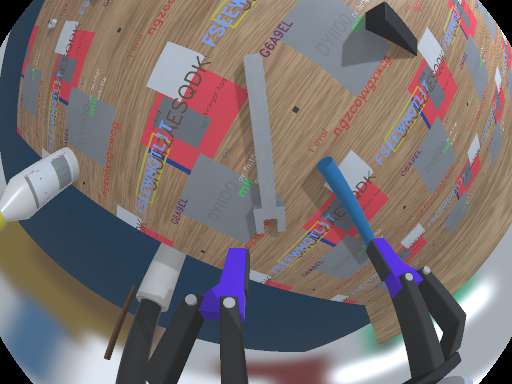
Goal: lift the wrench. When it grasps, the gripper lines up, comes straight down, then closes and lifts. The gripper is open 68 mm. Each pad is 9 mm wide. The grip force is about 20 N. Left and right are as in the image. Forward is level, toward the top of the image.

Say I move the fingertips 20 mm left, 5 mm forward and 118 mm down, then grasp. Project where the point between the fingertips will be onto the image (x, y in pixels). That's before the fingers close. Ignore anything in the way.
(266, 163)

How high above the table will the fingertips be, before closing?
6 mm

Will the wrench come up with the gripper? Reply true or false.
true

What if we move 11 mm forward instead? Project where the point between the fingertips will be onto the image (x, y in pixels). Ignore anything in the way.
(318, 236)

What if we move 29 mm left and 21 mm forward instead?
(259, 221)

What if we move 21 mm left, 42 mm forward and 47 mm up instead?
(309, 287)

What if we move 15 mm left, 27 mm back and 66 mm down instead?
(273, 218)
